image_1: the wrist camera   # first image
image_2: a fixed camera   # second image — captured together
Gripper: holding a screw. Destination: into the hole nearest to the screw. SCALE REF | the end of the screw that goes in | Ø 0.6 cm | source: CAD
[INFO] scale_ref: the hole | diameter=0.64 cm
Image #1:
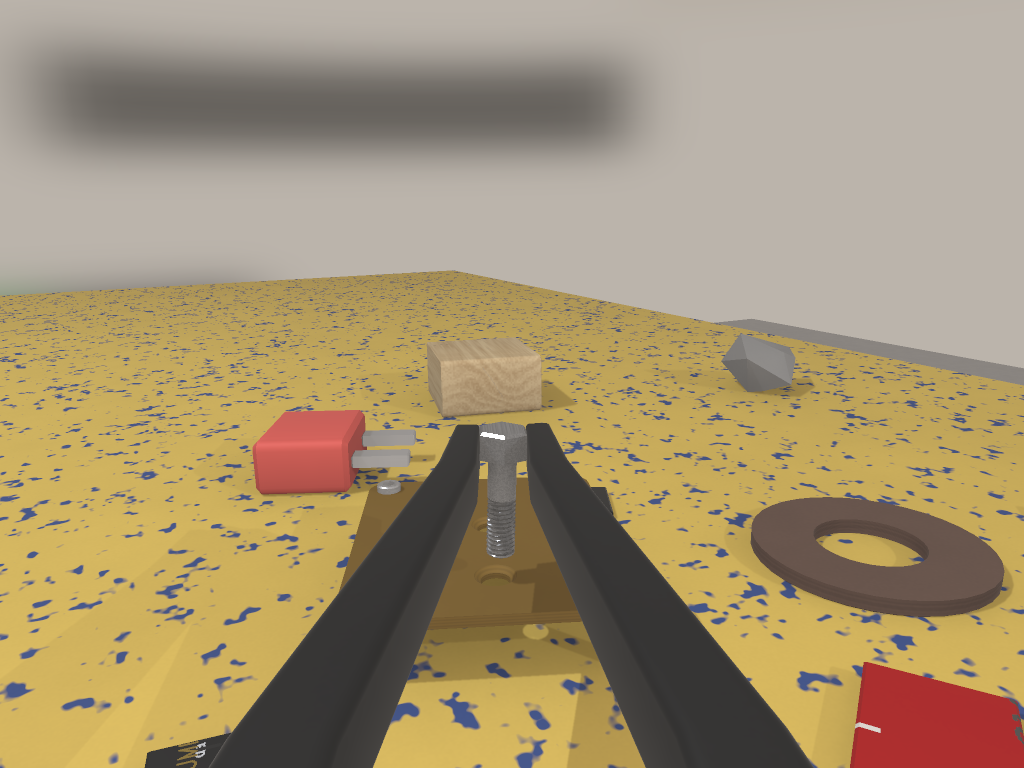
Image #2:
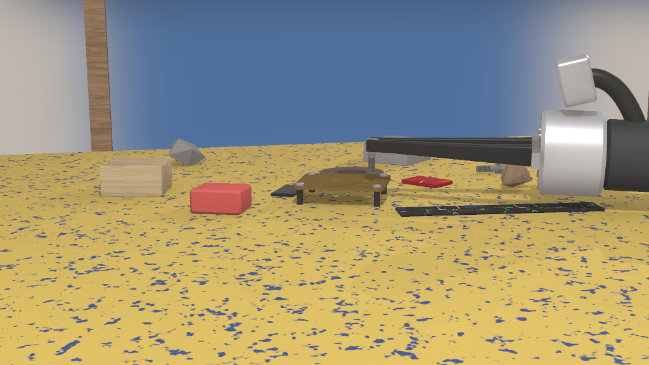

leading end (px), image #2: (371, 172)
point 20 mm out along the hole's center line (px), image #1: (493, 486)
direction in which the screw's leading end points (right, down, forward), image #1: [-0.02, 0.97, 0.24]
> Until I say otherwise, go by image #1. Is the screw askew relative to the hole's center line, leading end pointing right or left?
left
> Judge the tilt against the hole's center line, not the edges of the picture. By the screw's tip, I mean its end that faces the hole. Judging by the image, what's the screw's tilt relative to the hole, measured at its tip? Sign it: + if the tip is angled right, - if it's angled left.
-2°
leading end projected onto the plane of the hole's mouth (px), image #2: (371, 180)
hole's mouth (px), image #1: (495, 575)
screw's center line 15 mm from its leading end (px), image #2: (371, 153)
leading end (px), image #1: (500, 552)
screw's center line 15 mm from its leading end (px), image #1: (501, 484)
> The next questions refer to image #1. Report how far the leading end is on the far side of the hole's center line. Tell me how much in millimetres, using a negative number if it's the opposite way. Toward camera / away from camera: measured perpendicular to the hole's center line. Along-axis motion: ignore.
-2.1
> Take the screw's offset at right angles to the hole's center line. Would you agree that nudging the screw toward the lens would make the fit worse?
Yes
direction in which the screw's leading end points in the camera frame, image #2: [0.00, 0.99, 0.15]
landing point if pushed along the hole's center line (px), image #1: (501, 579)
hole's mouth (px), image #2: (368, 180)
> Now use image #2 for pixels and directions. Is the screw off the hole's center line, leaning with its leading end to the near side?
yes
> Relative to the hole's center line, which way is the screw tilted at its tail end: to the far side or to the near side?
far side
